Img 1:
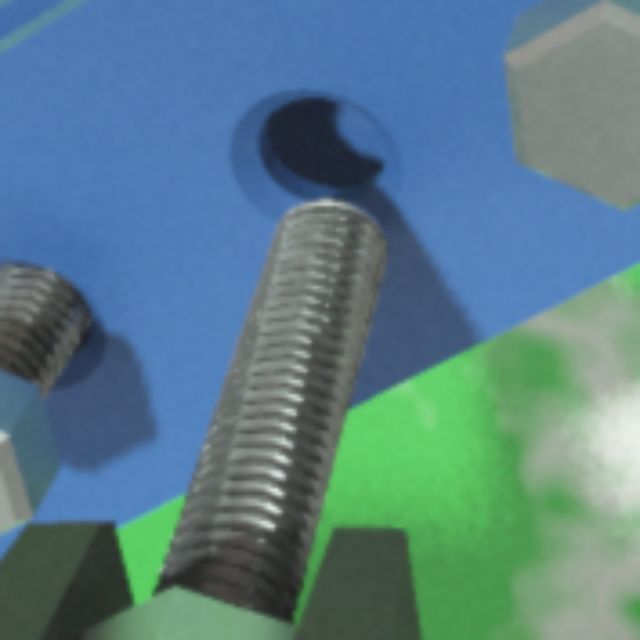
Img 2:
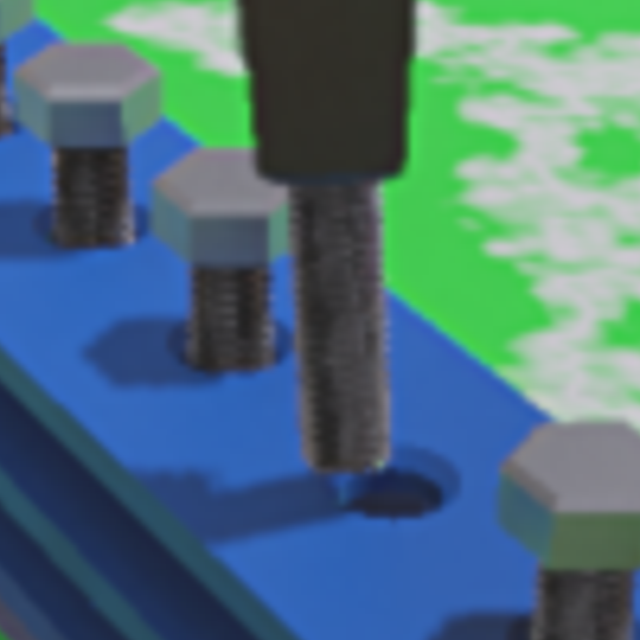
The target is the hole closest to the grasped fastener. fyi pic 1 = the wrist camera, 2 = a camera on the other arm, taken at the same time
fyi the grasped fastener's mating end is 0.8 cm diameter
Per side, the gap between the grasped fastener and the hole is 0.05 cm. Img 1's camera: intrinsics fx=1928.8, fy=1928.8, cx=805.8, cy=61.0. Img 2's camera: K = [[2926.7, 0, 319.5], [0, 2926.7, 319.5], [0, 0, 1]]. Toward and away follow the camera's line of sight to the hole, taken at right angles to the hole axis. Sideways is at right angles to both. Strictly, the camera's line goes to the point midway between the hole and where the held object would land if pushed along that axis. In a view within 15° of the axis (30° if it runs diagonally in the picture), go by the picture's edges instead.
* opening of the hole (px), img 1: (316,164)
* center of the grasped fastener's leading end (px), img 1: (332,242)
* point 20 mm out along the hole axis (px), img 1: (234,337)
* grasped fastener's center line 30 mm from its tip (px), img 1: (235,566)
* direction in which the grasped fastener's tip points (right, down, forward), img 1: [-0.03, -0.53, 0.85]
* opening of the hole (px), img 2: (391,481)
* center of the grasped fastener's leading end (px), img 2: (346,452)
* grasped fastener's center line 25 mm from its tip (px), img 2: (334,198)
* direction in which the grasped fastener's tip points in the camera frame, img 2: [0.04, 0.84, 0.54]
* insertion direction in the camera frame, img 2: [-0.01, 0.87, 0.49]
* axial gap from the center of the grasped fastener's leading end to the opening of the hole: 3.8 mm
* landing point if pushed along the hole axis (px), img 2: (345,490)
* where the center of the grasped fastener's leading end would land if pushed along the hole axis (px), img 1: (345,211)

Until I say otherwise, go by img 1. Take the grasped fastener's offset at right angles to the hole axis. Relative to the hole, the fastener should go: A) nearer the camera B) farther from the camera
A

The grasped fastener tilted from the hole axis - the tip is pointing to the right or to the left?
left

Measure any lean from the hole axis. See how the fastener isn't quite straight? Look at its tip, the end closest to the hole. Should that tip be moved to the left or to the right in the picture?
Right

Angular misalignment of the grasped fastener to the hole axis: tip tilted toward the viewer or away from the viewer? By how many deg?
toward, 1 degree

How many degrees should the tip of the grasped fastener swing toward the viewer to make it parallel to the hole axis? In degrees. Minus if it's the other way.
-1

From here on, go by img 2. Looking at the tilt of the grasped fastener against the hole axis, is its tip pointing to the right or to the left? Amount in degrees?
right, 3 degrees
